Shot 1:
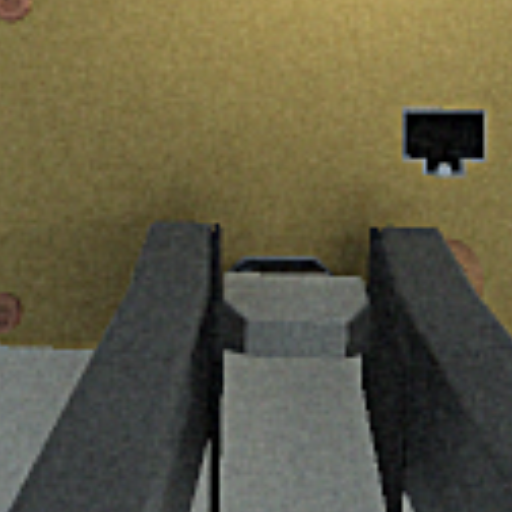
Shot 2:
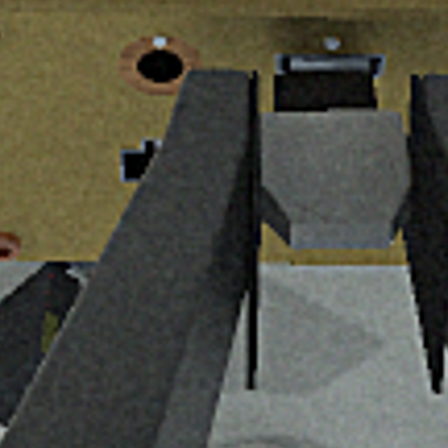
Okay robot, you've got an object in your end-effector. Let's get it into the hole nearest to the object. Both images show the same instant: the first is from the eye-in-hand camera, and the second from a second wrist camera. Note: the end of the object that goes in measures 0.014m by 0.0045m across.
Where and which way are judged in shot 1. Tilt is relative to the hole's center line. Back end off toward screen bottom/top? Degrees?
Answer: Toward screen bottom, 4.3°
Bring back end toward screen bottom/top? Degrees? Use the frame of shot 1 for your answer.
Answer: Toward screen top, 4.3°
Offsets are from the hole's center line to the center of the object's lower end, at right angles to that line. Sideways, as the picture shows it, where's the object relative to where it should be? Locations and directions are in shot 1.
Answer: Too far right
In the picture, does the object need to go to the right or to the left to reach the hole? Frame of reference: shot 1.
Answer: It needs to go to the left.
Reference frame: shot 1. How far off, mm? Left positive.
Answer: -1 mm
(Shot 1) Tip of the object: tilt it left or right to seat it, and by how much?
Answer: Left by 2.5°
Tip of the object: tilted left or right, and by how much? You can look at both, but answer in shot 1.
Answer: Right by 2.5°
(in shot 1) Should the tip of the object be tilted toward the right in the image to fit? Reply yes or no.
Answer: no
